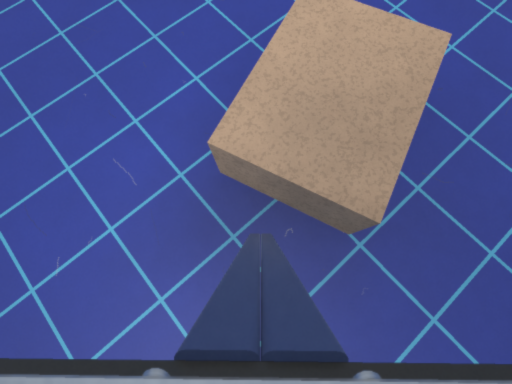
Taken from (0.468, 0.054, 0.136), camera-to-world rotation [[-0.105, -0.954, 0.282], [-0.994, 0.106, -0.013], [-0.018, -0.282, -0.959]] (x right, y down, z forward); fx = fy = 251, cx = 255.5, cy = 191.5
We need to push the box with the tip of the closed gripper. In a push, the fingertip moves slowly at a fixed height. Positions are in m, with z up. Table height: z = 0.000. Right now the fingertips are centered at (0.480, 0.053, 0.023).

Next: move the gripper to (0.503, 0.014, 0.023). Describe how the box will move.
It slides, and turns counterclockwise by about 10° (seen from above).

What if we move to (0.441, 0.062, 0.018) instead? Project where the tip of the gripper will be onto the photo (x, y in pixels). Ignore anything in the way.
(250, 336)

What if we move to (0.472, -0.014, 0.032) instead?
(426, 238)
